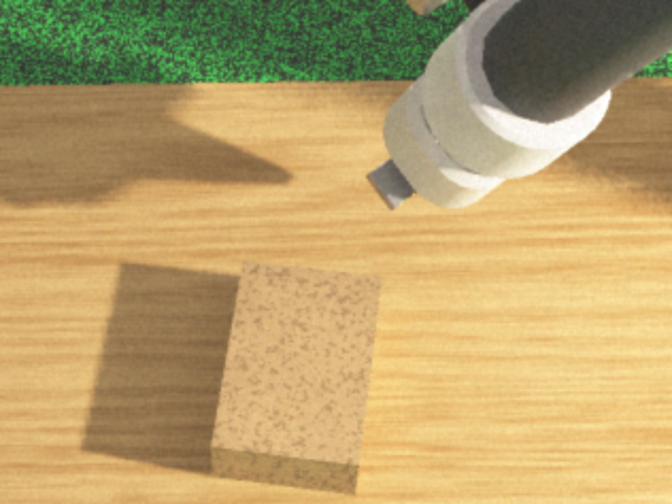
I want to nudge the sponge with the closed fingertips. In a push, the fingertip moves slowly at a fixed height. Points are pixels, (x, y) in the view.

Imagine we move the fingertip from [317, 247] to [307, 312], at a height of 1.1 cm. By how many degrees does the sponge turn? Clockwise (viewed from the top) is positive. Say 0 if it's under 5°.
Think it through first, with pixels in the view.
In the view, it goes mostly down.
The center of mass is at [298, 375]. Projected to the push's height, it's at [298, 380].
The push's line passes through the center of mass.
Pushing down, through the center of mass, slides it with almost no turn.
Answer: 0
